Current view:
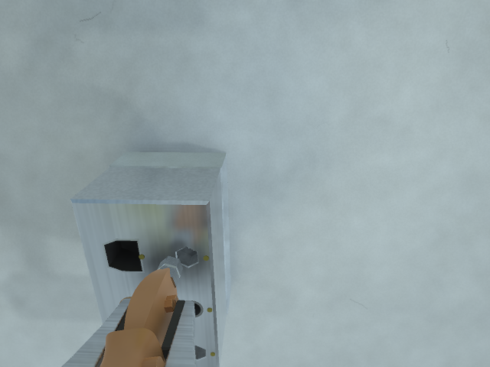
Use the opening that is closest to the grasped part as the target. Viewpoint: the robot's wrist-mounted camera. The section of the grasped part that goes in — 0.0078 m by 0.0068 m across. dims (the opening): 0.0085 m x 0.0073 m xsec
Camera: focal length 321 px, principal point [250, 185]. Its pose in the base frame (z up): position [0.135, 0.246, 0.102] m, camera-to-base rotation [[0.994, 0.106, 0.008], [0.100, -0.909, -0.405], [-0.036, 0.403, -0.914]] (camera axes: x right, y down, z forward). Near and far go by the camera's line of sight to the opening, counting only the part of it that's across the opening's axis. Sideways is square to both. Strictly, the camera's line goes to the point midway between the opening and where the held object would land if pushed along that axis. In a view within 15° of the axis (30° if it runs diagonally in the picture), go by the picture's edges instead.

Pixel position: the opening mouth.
[187, 257]
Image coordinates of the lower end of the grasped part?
[172, 264]
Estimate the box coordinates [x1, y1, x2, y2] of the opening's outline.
[176, 248, 197, 266]
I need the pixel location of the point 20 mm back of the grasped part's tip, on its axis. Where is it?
[153, 308]
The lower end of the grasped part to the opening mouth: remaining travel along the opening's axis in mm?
5 mm
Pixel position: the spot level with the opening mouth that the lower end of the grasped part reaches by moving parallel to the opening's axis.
[175, 255]
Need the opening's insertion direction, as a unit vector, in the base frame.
[0.00, 0.00, -1.00]
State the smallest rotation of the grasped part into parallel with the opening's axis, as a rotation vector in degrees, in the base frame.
[0, 0, 0]
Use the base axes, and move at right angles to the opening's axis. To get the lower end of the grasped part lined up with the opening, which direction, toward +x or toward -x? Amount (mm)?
4 mm +x
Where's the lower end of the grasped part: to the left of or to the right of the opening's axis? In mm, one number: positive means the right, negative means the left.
-4
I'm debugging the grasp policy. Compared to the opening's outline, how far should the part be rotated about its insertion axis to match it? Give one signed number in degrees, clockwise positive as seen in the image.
13°
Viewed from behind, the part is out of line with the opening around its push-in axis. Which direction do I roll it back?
Clockwise
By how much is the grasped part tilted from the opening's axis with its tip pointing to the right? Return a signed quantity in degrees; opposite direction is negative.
0
